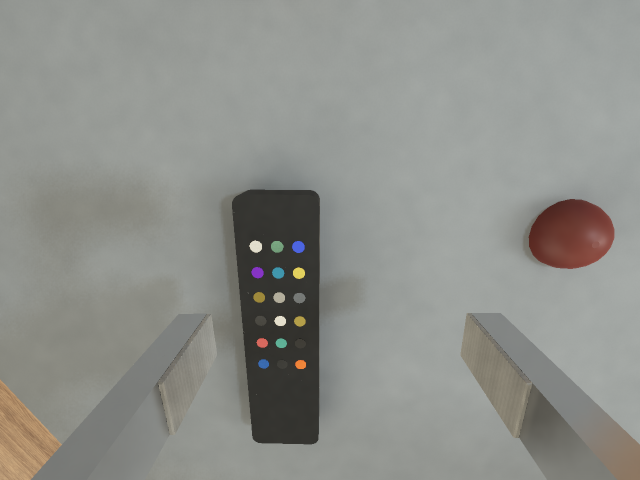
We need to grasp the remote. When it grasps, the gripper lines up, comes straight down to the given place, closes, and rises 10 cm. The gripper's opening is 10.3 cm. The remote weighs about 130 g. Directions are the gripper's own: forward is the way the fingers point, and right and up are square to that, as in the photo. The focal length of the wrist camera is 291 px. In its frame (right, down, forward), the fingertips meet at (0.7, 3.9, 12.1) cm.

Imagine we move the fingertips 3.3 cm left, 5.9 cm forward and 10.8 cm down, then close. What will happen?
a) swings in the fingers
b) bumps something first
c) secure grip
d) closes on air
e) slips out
c

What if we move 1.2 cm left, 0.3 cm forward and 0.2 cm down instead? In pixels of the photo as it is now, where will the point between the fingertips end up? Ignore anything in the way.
(308, 334)

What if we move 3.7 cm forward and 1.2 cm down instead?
(335, 312)
